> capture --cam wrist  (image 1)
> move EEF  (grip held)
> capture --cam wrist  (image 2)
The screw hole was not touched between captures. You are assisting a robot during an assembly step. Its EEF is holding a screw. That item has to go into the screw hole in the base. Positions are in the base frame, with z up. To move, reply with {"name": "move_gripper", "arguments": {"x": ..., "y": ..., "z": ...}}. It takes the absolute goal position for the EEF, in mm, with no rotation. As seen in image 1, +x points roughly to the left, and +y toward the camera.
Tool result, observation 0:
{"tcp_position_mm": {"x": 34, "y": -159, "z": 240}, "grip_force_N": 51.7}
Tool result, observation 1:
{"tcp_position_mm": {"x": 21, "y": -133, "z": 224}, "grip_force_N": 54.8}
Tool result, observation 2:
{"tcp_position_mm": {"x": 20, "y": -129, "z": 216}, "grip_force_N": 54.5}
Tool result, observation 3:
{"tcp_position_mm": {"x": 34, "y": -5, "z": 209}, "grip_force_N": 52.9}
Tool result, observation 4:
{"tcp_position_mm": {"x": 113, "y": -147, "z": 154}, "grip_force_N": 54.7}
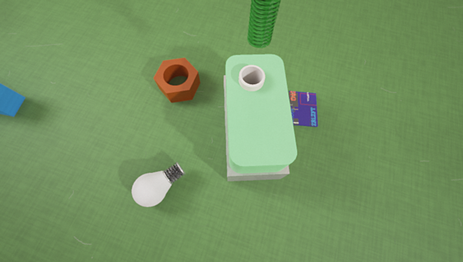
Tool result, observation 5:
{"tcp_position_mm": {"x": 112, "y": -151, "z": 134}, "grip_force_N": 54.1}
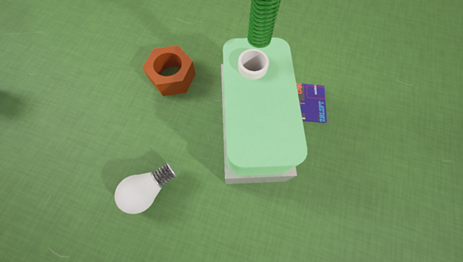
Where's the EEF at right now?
{"x": 112, "y": -151, "z": 134}
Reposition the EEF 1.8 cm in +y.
{"name": "move_gripper", "arguments": {"x": 112, "y": -133, "z": 134}}
